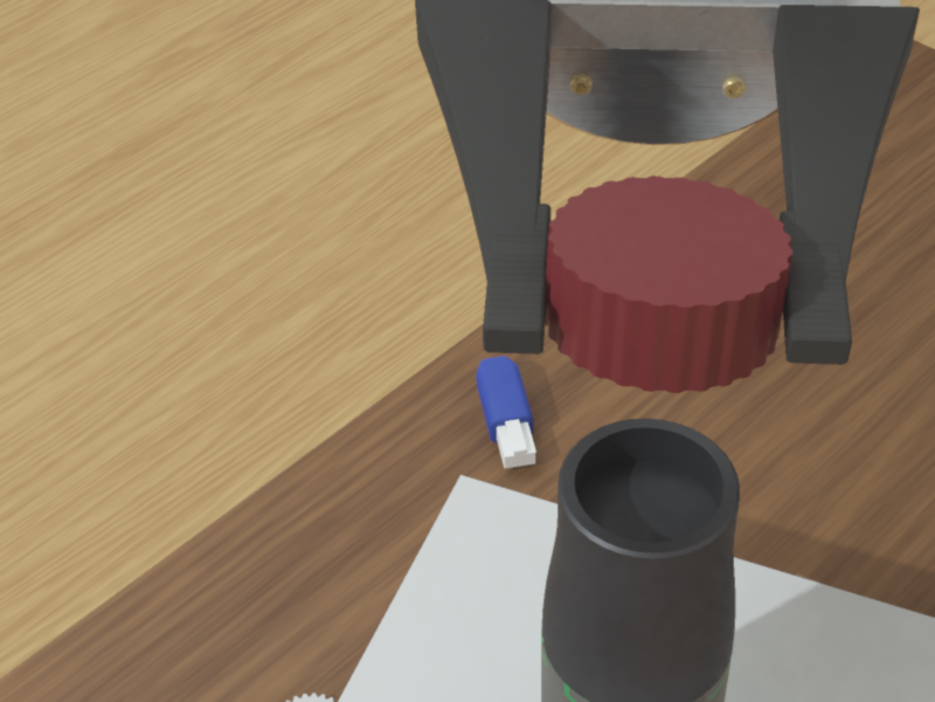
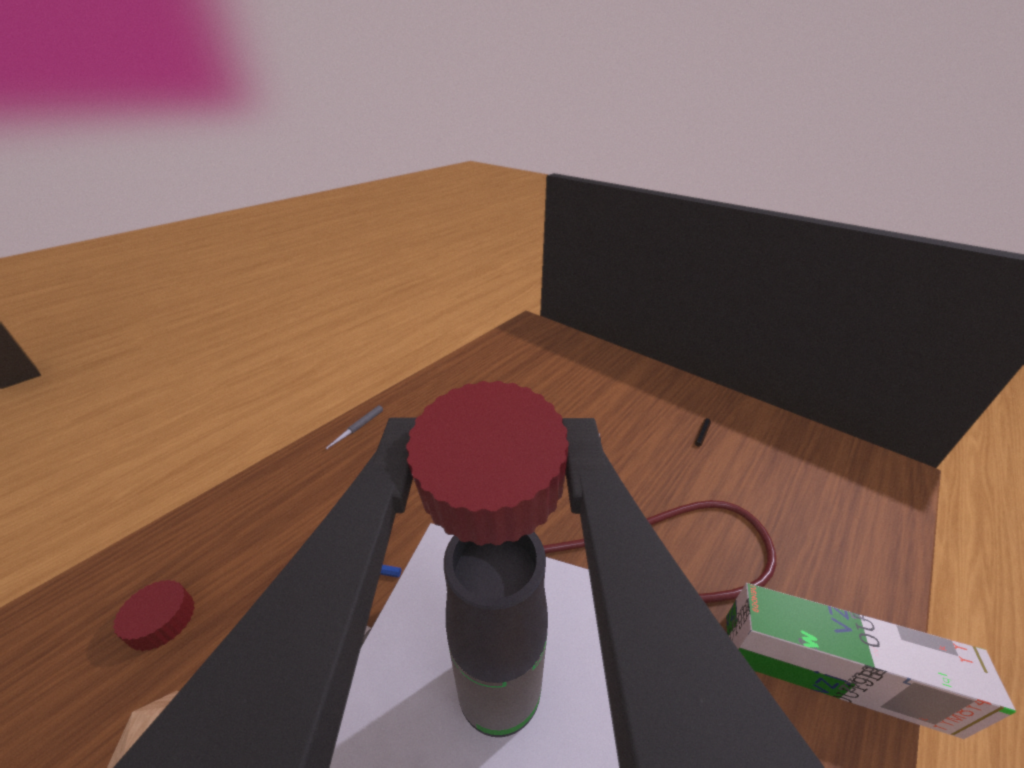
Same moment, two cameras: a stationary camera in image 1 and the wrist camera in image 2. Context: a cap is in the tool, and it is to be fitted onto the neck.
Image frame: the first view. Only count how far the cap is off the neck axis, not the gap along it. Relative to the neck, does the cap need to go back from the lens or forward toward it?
Forward toward the lens, 1.2 mm.
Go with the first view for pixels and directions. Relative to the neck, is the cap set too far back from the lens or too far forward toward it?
Too far back from the lens, 1.2 mm.
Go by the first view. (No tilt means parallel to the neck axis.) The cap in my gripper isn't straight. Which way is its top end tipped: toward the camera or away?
Away from the camera.
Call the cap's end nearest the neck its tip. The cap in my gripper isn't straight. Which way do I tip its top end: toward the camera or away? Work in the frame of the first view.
Toward the camera.
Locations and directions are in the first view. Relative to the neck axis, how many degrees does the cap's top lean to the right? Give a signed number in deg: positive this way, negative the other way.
1.4
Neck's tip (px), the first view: (648, 483)
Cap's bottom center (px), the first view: (660, 321)
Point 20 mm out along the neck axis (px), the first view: (654, 416)
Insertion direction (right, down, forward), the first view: [0.03, 0.70, 0.71]
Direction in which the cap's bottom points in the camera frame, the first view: [-0.02, 0.80, 0.60]
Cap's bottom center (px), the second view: (491, 475)
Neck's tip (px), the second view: (494, 557)
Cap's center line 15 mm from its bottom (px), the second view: (488, 444)
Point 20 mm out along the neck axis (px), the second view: (493, 522)
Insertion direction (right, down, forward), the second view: [0.00, 0.80, 0.60]
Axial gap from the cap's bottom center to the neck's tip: 44.8 mm
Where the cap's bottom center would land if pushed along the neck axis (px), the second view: (494, 560)
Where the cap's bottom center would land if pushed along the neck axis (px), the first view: (648, 478)
